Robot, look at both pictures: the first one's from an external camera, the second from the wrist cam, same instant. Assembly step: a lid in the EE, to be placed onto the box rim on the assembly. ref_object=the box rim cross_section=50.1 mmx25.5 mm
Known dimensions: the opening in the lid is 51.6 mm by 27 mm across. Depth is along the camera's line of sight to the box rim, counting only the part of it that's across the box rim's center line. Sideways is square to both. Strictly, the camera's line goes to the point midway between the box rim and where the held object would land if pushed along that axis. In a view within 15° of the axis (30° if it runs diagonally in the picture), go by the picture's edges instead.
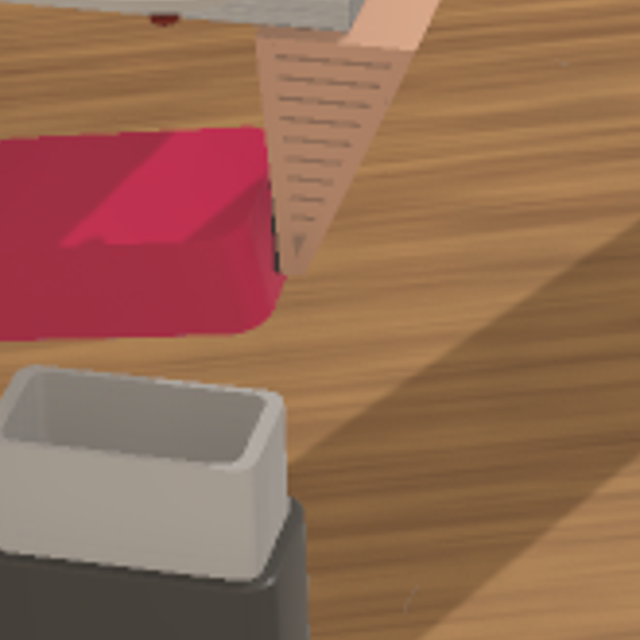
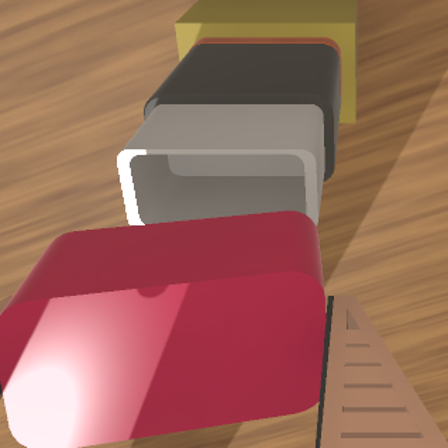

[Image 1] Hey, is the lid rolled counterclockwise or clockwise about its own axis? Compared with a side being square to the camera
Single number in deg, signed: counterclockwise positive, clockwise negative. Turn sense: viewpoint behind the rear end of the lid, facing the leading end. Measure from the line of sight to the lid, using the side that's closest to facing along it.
-26
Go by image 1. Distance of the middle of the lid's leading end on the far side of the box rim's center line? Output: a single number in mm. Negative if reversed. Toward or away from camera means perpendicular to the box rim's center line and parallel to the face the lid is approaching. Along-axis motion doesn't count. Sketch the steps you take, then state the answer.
Image 1: leading end at [135, 281], box rim at [133, 417]
Image 2: leading end at [190, 284], box rim at [219, 191]
Let g be the gap along the axis, d the offset away from image 1's camera, and s the offset to the right in image 1
s ≈ 2.0 mm
In image 1 it looks 23.1 mm out along the axis: 0.84 g + 0.55 d = 23.1
In image 2 it looks 1.7 mm across the axis (right is positive): 0.67 d - 0.74 s = 1.7
Solving: g = 24.4 mm, d = 4.7 mm
=> +4.7
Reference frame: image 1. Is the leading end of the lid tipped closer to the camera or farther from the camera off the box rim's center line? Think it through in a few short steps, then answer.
If it were straight, the lid would be seen about 59° from end-on
It's seen about 55° from end-on
Its rear end leans 59 - 55 = 4° closer to the camera, so its leading end points farther from the camera
=> Farther
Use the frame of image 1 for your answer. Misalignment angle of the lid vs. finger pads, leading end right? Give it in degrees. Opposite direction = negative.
+9
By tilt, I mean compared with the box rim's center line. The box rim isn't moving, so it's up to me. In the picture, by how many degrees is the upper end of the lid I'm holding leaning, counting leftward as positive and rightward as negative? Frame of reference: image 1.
11°
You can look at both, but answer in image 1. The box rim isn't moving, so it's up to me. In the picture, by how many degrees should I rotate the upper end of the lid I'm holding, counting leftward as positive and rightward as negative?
-11°
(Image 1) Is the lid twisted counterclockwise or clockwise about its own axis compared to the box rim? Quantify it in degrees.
0°
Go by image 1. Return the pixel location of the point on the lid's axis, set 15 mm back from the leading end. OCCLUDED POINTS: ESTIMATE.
[113, 211]
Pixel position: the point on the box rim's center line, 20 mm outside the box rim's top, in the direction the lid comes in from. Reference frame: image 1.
[126, 319]
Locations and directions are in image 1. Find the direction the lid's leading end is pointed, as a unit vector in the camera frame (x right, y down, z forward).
[0.23, 0.66, 0.72]
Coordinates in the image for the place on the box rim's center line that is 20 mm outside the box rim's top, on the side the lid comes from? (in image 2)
[195, 249]
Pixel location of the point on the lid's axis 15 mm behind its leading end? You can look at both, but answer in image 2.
[176, 339]
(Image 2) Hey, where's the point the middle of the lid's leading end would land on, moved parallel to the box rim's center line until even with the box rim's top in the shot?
[220, 208]
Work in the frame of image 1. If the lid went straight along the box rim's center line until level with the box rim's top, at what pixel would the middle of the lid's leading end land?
[144, 401]
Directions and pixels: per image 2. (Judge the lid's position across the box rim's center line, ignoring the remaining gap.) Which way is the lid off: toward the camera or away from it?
Away from the camera, 5.0 mm.
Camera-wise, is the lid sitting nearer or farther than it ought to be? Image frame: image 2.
farther
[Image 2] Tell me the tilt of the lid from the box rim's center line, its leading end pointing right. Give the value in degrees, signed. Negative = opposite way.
-5
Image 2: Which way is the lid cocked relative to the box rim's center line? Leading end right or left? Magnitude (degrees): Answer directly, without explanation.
Left, 5°
